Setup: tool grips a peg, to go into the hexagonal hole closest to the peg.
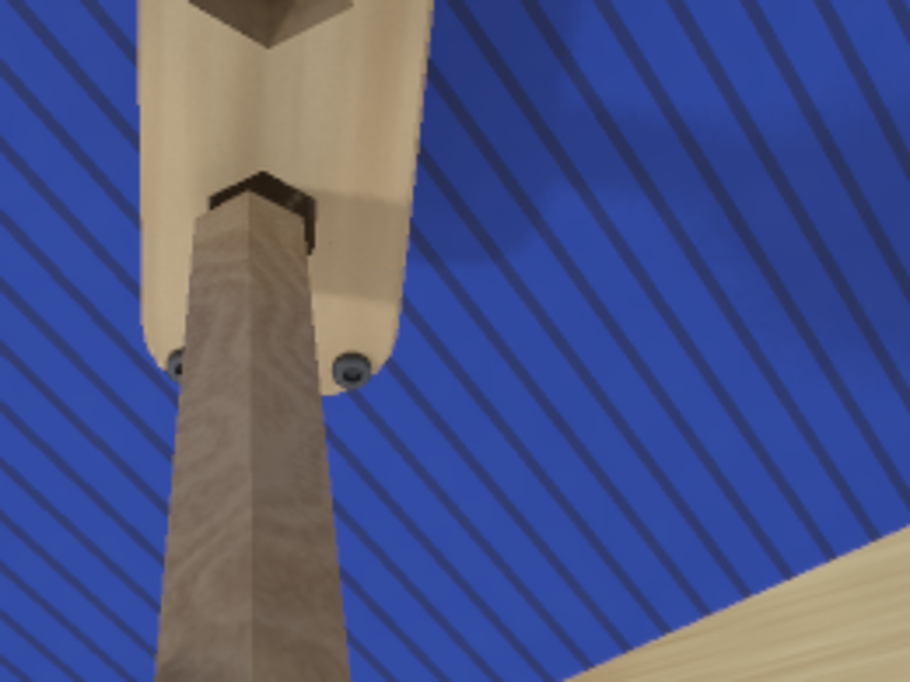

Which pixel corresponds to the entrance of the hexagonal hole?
[261, 225]

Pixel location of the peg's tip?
[248, 244]

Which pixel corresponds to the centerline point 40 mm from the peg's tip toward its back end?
[251, 521]

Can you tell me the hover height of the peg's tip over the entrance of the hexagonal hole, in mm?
2.6 mm

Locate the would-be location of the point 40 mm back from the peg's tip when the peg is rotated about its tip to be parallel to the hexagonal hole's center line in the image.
[244, 521]

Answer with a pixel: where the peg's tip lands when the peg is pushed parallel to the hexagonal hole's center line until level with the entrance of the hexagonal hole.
[249, 232]

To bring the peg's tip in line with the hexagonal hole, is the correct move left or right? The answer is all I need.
Right

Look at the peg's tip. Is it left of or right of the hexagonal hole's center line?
Left

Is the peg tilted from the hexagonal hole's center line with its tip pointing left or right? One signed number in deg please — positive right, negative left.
-1
